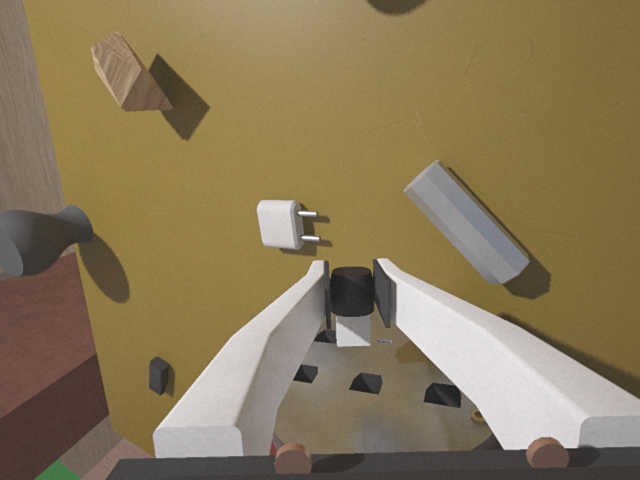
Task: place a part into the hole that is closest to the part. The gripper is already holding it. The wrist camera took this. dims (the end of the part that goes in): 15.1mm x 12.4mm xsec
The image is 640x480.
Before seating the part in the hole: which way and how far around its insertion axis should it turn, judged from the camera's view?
clockwise 25°
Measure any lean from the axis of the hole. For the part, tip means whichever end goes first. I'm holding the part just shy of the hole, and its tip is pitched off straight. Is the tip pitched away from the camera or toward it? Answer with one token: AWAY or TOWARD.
TOWARD
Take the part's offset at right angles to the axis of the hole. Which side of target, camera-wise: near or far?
Near.
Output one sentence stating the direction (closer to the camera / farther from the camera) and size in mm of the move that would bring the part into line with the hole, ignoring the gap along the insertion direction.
Move it 2.0 mm farther from the camera.
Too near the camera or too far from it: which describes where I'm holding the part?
Too near the camera.
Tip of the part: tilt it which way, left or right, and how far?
10° to the right
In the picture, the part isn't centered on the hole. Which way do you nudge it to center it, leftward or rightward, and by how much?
Rightward, 2.7 mm
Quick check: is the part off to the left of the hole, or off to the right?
It's off to the left.
